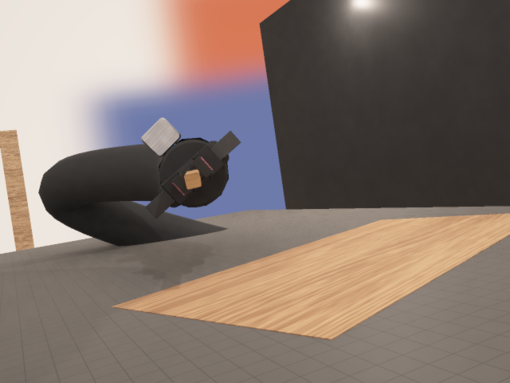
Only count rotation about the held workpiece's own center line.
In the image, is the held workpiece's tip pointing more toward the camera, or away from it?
Toward
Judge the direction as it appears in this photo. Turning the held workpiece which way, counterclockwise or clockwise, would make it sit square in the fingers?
Counterclockwise
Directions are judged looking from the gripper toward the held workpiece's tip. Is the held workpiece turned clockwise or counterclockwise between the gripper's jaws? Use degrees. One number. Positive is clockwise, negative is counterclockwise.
-28.8
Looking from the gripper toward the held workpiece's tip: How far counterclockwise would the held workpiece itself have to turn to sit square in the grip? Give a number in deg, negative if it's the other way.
-28.8
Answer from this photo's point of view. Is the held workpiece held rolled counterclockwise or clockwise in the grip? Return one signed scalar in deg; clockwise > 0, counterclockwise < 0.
28.8
